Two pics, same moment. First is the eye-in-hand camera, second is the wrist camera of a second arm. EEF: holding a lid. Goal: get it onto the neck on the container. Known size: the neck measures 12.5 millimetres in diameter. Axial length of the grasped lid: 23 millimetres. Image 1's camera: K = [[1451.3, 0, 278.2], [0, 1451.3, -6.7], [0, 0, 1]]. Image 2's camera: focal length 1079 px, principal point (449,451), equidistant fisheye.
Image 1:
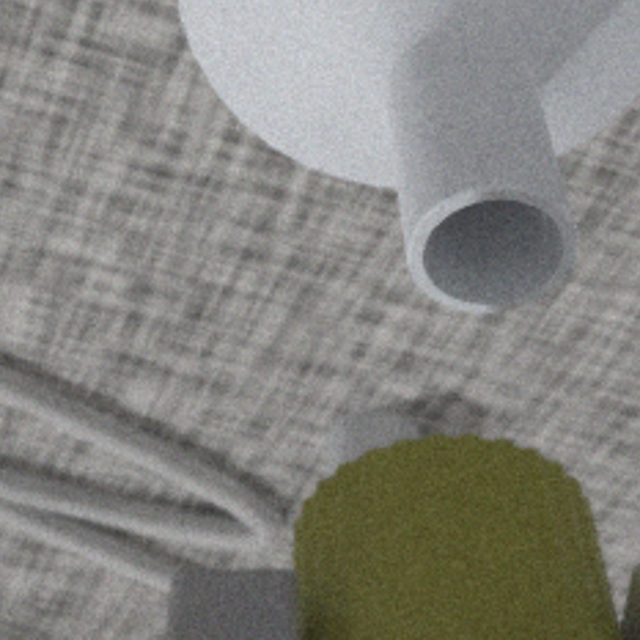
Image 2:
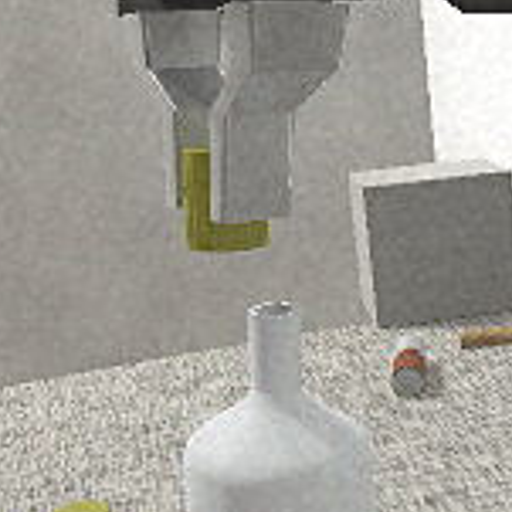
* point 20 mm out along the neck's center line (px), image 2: (272,228)

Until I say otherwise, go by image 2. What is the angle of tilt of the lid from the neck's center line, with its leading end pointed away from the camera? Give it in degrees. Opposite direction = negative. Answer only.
0
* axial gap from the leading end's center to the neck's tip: 16 mm
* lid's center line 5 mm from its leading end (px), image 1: (451,601)
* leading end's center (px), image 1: (442,533)
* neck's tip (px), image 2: (274,309)
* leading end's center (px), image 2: (227,244)
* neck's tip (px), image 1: (493,253)
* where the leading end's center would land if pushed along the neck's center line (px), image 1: (417,349)
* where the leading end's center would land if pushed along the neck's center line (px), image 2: (229,310)
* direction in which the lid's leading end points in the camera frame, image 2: [-0.02, 0.93, 0.37]

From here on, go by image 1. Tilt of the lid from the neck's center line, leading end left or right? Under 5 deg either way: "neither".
neither
